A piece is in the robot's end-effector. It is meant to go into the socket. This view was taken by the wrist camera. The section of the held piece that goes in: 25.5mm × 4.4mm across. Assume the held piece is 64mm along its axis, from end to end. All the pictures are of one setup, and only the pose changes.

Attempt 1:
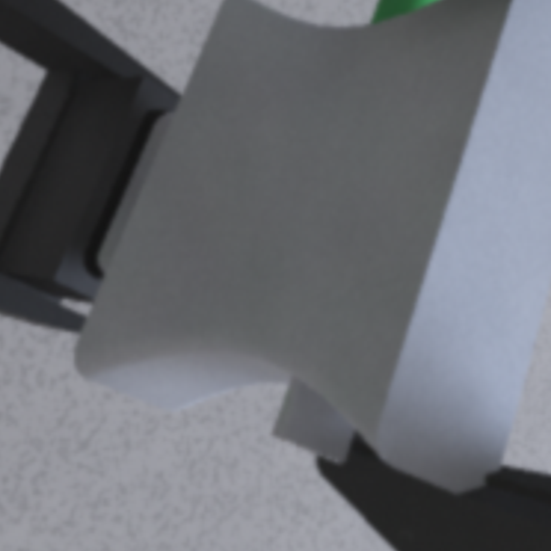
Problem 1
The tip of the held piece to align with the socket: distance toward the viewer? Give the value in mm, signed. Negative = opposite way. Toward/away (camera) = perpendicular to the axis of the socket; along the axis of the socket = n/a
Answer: 0
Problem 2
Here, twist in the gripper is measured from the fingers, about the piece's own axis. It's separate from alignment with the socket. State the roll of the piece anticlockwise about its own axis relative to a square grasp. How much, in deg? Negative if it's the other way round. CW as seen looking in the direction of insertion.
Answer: -23
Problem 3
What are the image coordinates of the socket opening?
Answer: (130, 191)
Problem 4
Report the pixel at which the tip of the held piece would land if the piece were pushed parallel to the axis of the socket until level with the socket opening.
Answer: (131, 192)
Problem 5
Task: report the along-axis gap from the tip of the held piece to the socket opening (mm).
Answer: 2 mm

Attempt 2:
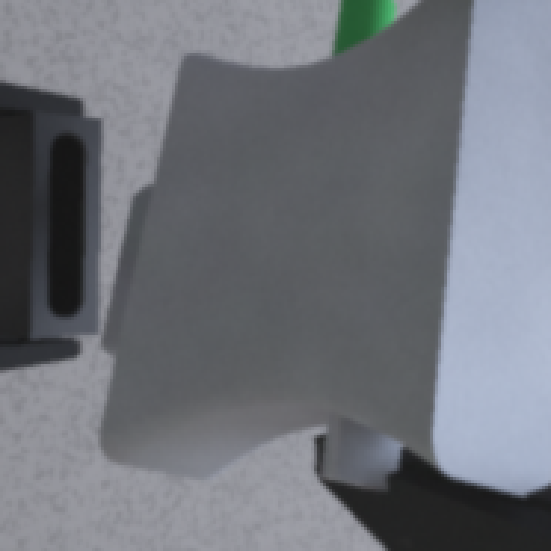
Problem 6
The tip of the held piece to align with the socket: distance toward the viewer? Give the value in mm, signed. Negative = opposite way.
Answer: +4
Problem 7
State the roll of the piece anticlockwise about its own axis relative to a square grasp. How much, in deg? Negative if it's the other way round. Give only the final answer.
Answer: -18
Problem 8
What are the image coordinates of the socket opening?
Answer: (67, 224)
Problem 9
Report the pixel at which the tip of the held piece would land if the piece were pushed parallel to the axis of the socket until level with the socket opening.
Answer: (90, 270)
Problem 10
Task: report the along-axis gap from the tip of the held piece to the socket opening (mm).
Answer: 10 mm

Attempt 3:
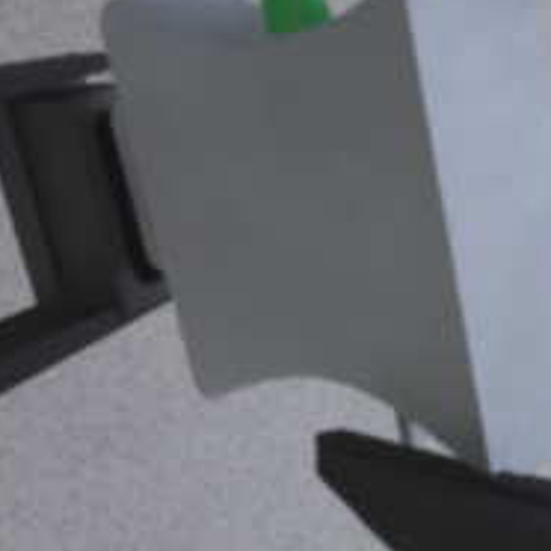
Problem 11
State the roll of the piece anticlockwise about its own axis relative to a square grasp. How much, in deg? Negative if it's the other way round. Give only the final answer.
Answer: +22
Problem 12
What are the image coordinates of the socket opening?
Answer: (131, 198)
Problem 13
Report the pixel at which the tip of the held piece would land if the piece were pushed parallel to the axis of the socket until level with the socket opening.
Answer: (132, 185)
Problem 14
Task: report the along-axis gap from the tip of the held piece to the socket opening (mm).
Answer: 3 mm

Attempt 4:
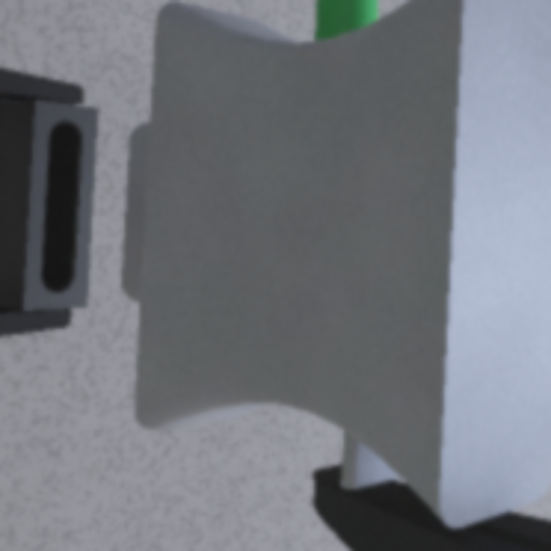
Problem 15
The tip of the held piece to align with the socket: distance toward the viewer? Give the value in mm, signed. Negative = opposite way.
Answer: 0
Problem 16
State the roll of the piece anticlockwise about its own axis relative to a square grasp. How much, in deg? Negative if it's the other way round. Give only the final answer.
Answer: 0
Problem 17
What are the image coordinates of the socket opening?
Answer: (62, 206)
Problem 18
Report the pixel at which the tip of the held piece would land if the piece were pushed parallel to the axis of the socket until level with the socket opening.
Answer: (62, 206)
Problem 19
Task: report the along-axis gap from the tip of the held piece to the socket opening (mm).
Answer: 20 mm

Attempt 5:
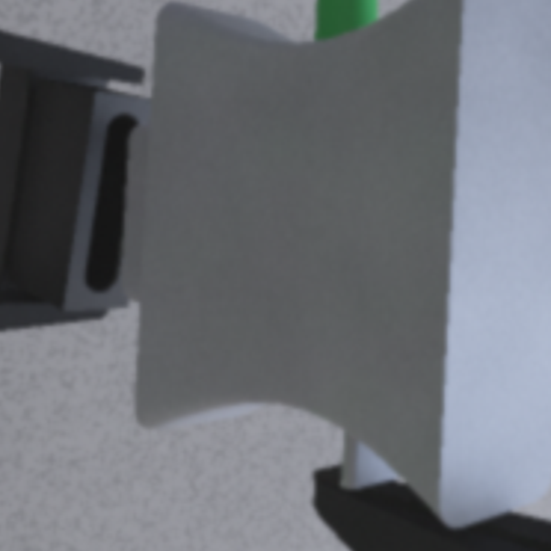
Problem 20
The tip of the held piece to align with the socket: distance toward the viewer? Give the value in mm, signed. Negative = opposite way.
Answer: 0
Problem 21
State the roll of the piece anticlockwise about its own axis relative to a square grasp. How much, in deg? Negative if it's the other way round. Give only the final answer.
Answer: 0
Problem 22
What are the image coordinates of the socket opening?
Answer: (112, 203)
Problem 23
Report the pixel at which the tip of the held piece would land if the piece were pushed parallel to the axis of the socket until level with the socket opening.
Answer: (112, 202)
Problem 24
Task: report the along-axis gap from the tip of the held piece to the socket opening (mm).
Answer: 7 mm

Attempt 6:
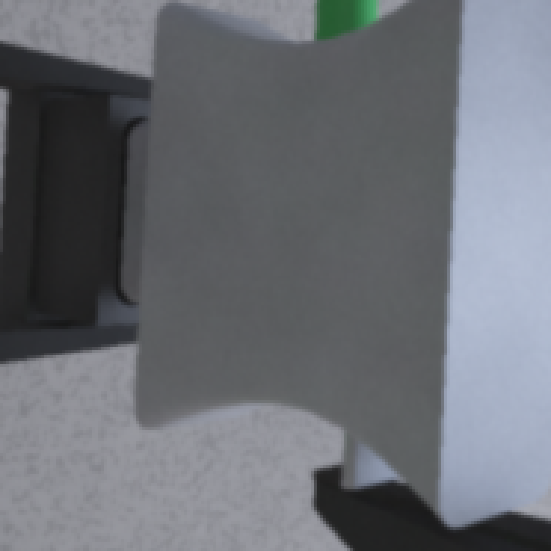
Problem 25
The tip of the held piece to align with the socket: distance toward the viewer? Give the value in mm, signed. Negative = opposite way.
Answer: 0
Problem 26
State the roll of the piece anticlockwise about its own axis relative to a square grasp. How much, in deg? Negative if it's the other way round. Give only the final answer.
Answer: 0
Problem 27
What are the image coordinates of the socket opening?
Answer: (137, 211)
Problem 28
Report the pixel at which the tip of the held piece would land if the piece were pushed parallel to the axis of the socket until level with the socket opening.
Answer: (137, 211)
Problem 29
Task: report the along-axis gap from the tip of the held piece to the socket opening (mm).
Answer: 0 mm

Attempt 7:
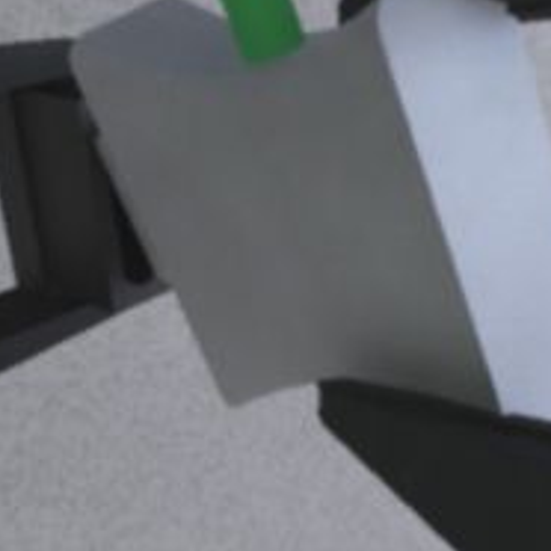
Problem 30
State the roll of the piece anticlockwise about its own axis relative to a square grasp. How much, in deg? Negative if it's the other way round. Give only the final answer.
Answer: +31
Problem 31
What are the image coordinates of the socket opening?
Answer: (130, 200)
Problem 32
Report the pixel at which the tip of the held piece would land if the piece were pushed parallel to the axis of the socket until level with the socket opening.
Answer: (130, 201)
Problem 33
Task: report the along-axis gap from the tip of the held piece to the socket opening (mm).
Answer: 2 mm

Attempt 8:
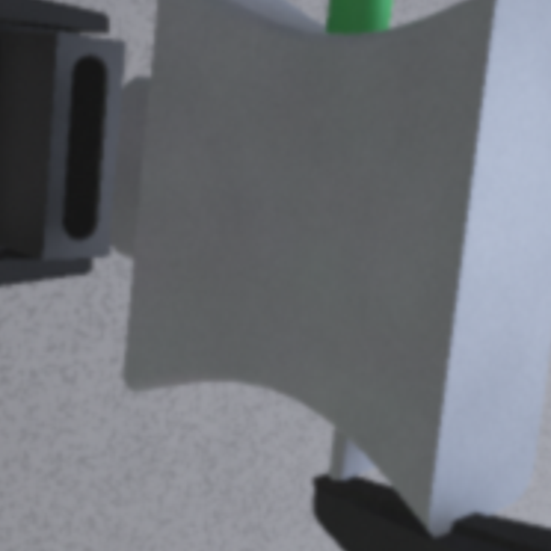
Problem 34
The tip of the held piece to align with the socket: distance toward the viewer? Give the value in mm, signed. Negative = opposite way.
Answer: +2
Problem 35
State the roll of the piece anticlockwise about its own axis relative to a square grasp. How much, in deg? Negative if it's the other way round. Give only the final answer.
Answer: +4
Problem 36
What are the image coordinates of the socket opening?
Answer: (85, 148)
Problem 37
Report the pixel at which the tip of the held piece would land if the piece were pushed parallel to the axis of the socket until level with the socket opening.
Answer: (97, 159)
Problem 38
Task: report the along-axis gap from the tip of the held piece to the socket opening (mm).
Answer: 8 mm
